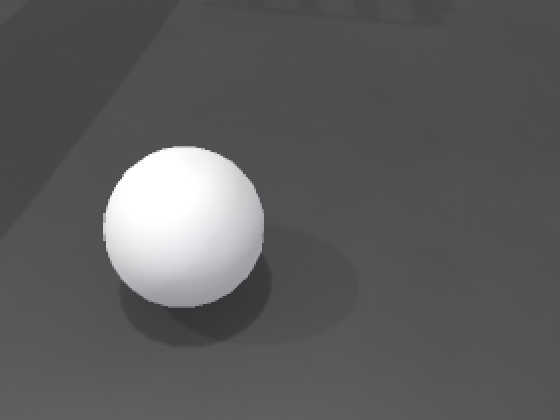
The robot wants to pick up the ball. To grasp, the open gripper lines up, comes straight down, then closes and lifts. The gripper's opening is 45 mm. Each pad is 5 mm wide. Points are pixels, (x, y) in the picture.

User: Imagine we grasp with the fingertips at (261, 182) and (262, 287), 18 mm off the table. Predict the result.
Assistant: It slips out as the fingers close.
